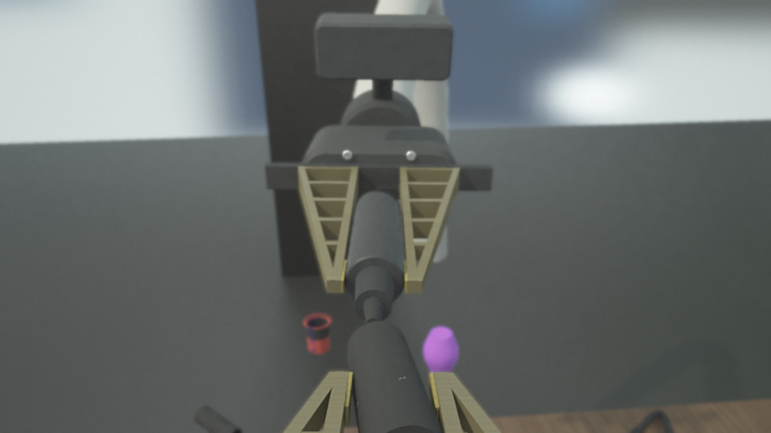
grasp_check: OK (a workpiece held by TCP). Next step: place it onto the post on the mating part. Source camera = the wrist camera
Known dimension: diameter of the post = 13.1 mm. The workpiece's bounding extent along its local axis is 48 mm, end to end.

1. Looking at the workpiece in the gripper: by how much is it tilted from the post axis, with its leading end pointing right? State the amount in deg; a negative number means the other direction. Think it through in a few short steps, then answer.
Leading end at (377, 349)
30 mm back along its center line: (393, 410)
If it were straight, that would be at (374, 430)
The difference has a component of 17.7 px right
At about 4.5 px/mm, that's 17.7 / 4.5 = 3.9 mm
Its back end leans asin(3.9 / 30) = 7° that way, so its leading end points left
Answer: -7
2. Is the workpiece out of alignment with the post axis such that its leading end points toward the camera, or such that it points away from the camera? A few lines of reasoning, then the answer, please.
Leading end at (377, 349)
30 mm back along its center line: (393, 410)
If it were straight, that would be at (374, 430)
The difference has a component of 17.6 px toward the camera
At about 3.54 px/mm, that's 17.6 / 3.54 = 5.0 mm
Its back end leans asin(5.0 / 30) = 10° that way, so its leading end points away from the camera
Answer: Away
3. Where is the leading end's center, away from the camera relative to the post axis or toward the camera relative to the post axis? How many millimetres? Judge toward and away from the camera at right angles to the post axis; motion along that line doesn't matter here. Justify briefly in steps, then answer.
Leading end at (377, 349), post at (372, 323)
Gap along the axis ≈ 11.7 mm
Pushed straight on, it lands at (377, 325)
Its miss has a component of 1.2 px away from the camera
Scale that way ≈ 2.89 px/mm
Offset = 1.2 / 2.89 = 0.4 mm
Answer: Away, 0.4 mm
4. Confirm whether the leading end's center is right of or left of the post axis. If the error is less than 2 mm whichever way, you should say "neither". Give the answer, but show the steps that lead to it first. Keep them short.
Leading end at (377, 349), post at (372, 323)
Gap along the axis ≈ 11.7 mm
Pushed straight on, it lands at (377, 325)
Its miss has a component of 4.9 px right
Scale that way ≈ 3.39 px/mm
Offset = 4.9 / 3.39 = 1.4 mm
Answer: neither
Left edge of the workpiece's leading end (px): (346, 350)
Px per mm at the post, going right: 3.4
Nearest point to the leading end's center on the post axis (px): (371, 347)
